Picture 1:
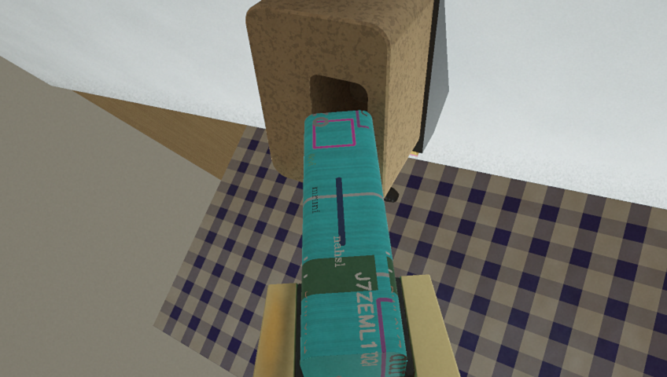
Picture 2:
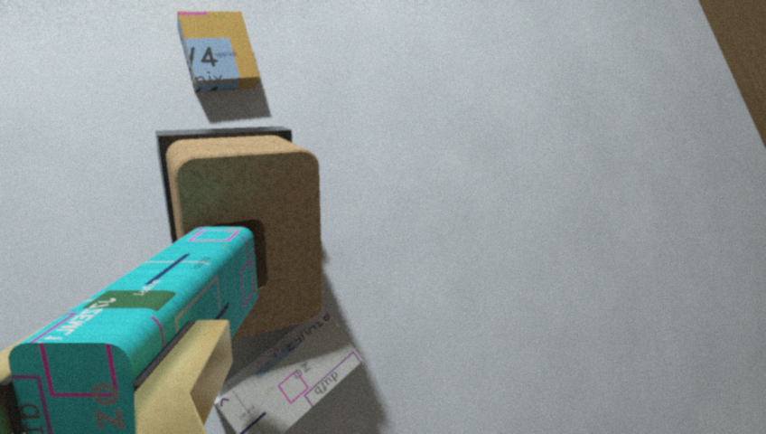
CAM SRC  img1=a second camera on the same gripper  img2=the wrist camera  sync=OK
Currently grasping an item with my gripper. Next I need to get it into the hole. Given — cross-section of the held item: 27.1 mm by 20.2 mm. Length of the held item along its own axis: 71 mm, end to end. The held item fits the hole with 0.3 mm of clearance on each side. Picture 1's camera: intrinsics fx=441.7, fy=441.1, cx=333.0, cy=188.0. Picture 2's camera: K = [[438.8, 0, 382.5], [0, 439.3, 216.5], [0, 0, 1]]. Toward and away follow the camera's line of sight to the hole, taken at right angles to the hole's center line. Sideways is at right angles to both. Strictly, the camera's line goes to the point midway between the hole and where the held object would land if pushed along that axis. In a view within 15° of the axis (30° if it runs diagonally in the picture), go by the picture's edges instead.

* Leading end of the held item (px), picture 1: (340, 146)
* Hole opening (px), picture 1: (338, 116)
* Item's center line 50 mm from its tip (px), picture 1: (349, 288)
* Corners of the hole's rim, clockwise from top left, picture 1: (307, 72), (367, 85), (367, 156), (314, 141)
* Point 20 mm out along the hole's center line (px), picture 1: (309, 151)
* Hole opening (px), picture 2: (237, 258)
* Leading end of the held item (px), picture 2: (225, 266)
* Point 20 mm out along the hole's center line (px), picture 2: (249, 281)
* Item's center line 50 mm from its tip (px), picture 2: (144, 348)
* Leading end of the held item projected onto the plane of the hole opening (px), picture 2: (219, 254)
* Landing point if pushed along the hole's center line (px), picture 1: (355, 126)

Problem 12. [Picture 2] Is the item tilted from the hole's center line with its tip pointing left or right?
Right

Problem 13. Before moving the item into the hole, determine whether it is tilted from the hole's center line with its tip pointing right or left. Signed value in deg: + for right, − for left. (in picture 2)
25
